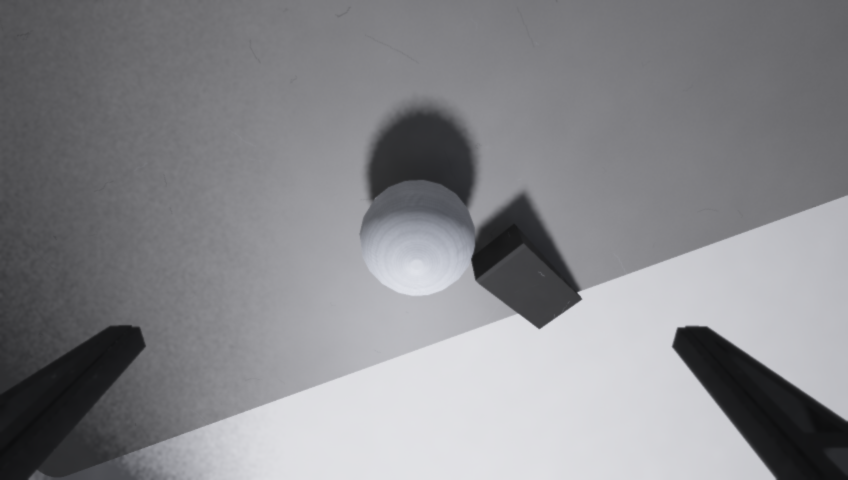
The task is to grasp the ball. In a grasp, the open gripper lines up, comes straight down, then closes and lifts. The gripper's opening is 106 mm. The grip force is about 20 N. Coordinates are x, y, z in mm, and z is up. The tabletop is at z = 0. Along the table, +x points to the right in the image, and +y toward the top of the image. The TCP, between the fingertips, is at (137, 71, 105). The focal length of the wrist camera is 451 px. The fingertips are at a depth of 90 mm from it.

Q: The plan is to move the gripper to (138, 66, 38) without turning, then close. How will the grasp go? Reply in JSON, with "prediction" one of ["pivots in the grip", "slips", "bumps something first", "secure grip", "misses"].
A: {"prediction": "slips"}
